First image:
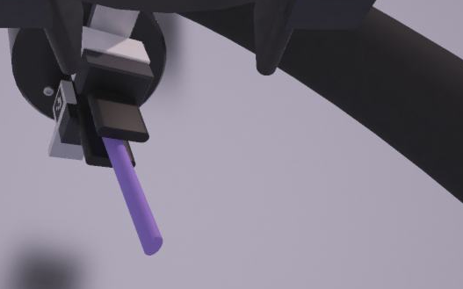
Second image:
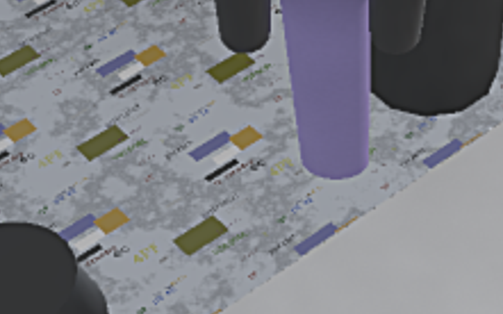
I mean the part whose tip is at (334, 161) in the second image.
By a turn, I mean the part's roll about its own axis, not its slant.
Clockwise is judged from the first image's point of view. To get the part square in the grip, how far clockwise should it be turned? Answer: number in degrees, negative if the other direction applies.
3.9
